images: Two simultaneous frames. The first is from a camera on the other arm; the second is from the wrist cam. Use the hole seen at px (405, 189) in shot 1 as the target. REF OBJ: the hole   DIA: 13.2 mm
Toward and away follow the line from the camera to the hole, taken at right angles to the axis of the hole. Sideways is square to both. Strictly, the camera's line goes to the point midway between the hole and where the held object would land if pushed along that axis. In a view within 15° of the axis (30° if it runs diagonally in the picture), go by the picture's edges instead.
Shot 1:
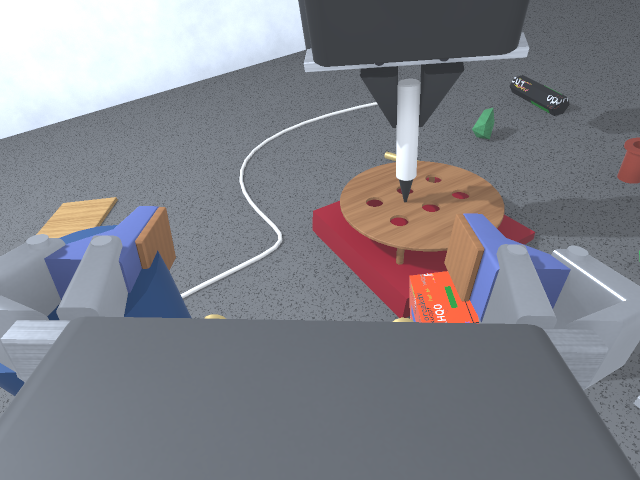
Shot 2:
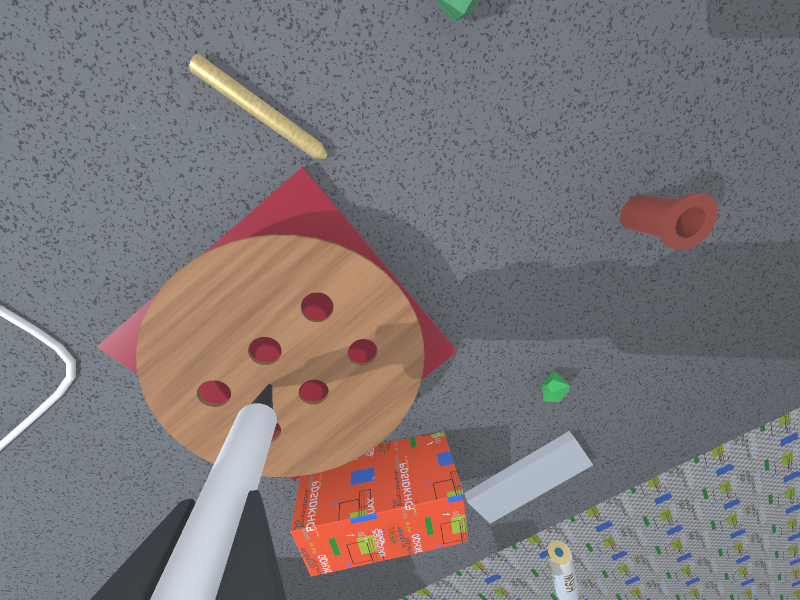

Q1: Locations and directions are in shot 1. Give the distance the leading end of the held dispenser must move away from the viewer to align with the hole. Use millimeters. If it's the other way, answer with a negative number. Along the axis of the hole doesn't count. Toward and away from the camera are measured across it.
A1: +16.9
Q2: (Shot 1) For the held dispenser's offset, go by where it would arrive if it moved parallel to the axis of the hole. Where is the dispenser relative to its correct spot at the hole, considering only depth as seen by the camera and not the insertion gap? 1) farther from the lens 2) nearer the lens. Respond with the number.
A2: 2
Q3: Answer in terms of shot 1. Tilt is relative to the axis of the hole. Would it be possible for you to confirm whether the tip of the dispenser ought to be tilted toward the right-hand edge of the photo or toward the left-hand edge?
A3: It ought to be tilted toward the left-hand edge.
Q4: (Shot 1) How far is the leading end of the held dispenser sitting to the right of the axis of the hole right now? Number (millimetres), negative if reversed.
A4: +0.8
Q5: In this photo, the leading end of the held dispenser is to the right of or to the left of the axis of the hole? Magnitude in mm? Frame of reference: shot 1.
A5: 0.8 mm right
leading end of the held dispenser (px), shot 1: (405, 201)
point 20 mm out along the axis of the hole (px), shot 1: (406, 166)
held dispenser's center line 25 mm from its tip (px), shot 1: (406, 171)
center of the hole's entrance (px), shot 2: (265, 351)
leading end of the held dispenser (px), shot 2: (269, 386)
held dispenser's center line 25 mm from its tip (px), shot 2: (254, 425)
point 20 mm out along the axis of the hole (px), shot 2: (254, 377)
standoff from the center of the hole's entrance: 0.2 mm
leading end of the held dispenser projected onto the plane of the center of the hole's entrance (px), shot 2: (269, 386)
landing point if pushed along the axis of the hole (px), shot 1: (405, 201)
